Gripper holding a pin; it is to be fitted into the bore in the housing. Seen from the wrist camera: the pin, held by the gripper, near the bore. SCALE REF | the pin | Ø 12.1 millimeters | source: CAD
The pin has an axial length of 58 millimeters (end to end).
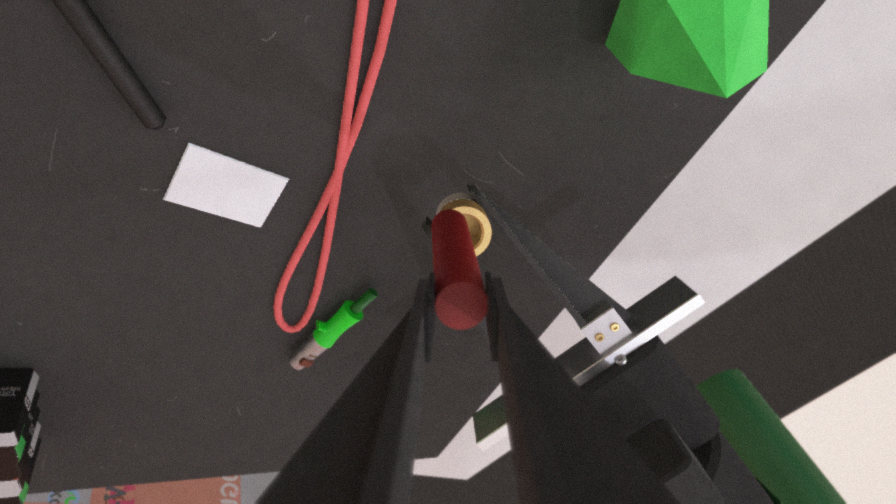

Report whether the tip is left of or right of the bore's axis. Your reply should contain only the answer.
left

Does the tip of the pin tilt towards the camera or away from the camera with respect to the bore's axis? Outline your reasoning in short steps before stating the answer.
If it were straight, the pin would be seen about 17° from end-on
It's seen about 18° from end-on
Its rear end leans 18 - 17 = 1° away from the camera, so its tip points towards the camera
=> towards

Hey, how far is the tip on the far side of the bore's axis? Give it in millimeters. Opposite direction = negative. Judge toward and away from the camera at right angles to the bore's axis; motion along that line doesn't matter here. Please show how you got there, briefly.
Tip at (449, 226), bore at (463, 233)
Gap along the axis ≈ 21.5 mm
Pushed straight in, it lands at (447, 210)
Its miss has a component of 25.5 px towards the camera
Scale that way ≈ 2.54 px/mm
Offset = 25.5 / 2.54 = 10.0 mm
=> -10.0
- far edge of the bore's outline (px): (466, 250)
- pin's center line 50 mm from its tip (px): (459, 290)
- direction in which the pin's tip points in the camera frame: [-0.06, -0.35, 0.94]
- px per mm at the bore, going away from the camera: 2.5
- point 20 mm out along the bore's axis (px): (467, 250)
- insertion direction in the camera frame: [-0.05, -0.32, 0.95]
